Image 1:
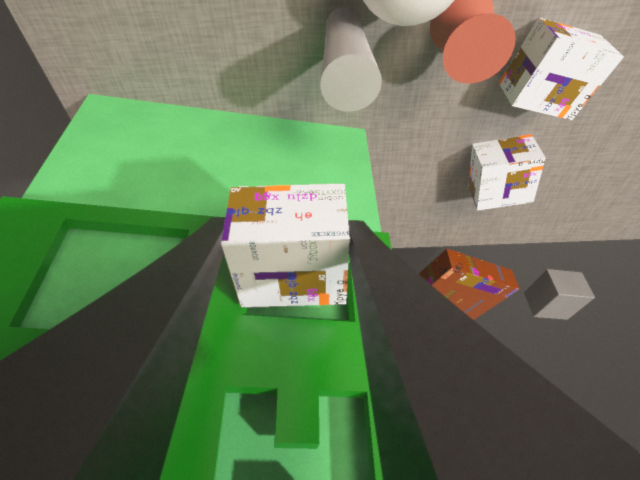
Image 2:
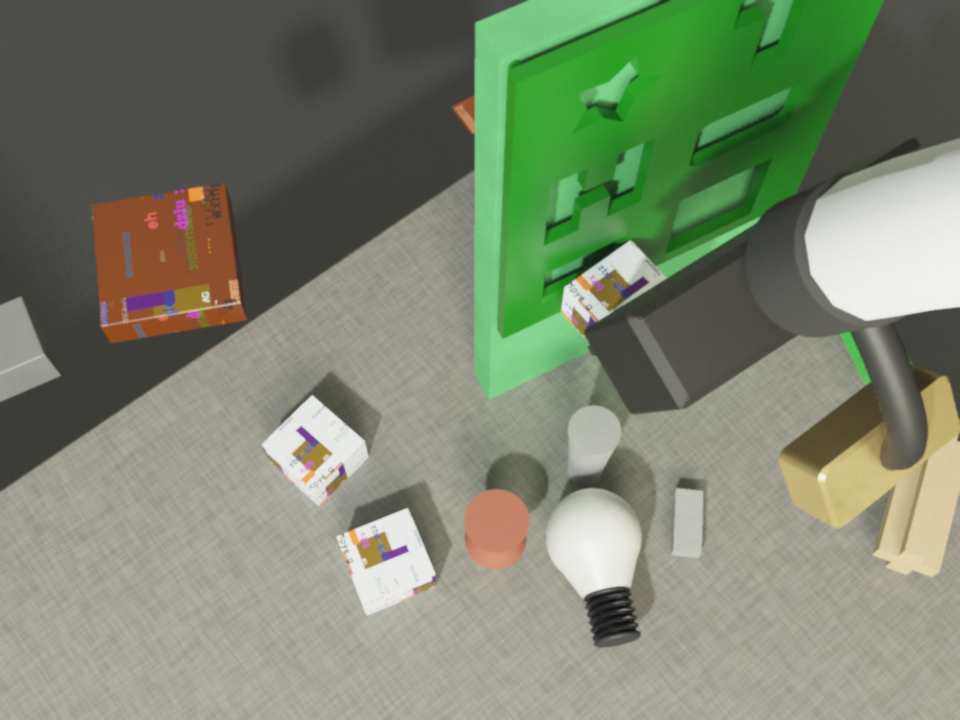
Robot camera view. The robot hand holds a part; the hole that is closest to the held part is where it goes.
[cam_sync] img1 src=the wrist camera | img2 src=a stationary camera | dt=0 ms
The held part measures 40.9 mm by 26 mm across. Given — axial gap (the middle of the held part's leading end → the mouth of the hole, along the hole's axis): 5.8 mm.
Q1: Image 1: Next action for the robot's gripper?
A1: Swing the part's tail end 10° to the right, pivoting on its leading end. Move the part 2.9 mm to the right and 0.7 mm further from the camera. Then guide it straight in.
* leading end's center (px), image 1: (294, 278)
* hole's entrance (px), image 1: (299, 286)
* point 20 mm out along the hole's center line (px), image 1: (306, 257)
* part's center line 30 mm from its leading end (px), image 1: (288, 229)
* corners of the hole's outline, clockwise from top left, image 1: (252, 256), (346, 264), (350, 317), (246, 310)
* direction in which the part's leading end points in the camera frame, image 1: [0.02, 0.65, 0.76]
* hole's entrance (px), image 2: (584, 270)
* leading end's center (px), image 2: (595, 276)
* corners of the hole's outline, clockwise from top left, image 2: (547, 274), (624, 238), (618, 265), (544, 300)
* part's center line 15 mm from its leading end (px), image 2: (615, 298)
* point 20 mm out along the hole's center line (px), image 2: (605, 302)
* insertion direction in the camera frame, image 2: [-0.47, -0.81, 0.36]
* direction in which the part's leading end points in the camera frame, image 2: [-0.62, -0.72, 0.33]
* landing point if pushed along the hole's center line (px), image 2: (589, 267)
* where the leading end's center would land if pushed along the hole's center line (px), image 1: (292, 286)
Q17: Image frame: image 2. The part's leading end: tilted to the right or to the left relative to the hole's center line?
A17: left
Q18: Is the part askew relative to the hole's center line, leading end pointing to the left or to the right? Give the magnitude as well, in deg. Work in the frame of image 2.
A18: left, 10°
